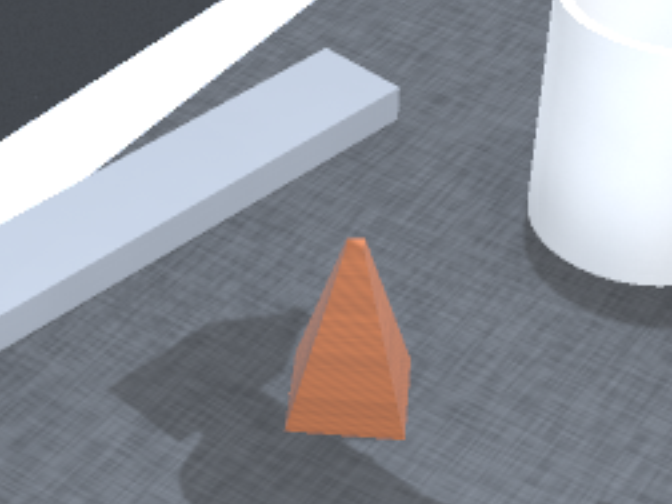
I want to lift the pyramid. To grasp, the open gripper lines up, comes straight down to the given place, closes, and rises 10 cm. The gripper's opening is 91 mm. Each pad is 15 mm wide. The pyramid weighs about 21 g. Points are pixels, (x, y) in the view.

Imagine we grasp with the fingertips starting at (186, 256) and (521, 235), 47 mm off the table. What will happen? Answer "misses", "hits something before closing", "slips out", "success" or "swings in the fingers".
success
